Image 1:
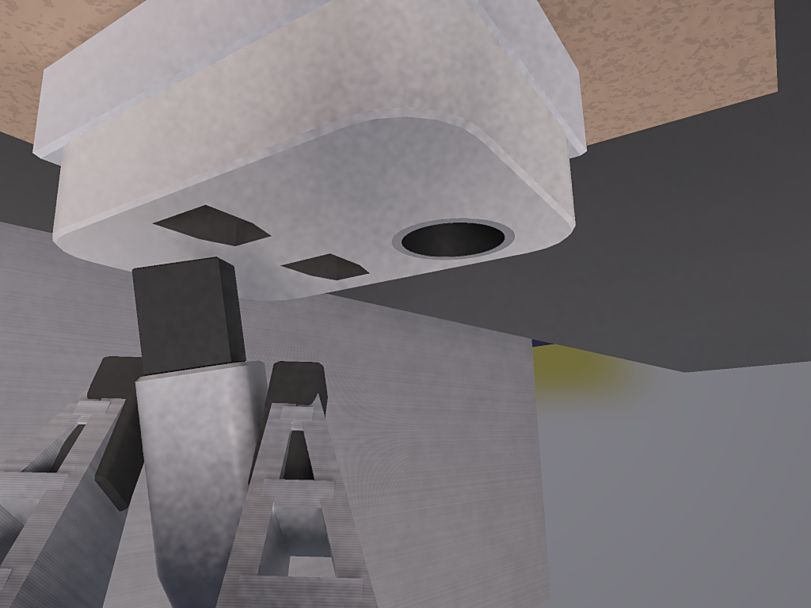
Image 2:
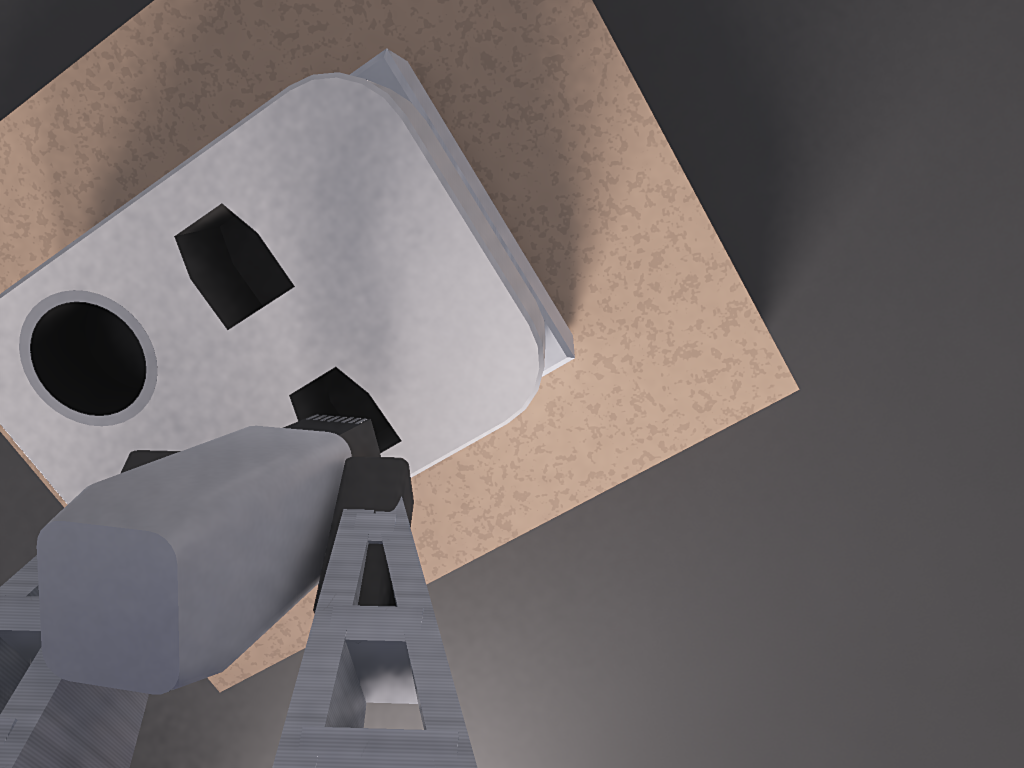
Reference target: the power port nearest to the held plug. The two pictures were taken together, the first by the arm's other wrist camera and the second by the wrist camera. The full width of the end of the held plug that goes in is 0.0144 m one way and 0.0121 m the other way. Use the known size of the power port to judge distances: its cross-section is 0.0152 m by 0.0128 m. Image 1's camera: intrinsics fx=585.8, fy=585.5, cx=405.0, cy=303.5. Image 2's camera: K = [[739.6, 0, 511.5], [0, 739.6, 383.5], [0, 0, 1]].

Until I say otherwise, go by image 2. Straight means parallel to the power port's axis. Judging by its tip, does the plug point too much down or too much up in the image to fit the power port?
down
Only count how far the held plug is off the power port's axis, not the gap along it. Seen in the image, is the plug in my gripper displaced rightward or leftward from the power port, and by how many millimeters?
Rightward, 2 mm
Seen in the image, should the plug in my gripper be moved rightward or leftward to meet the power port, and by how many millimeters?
Leftward, 2 mm
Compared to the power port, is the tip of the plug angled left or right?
Right.
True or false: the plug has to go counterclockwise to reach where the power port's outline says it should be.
True.
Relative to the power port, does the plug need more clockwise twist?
No.
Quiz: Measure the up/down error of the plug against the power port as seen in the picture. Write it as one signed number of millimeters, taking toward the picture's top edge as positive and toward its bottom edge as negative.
-4 mm
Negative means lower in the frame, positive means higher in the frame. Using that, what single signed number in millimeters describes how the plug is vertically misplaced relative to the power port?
-4 mm
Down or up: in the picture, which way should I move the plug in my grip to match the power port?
up
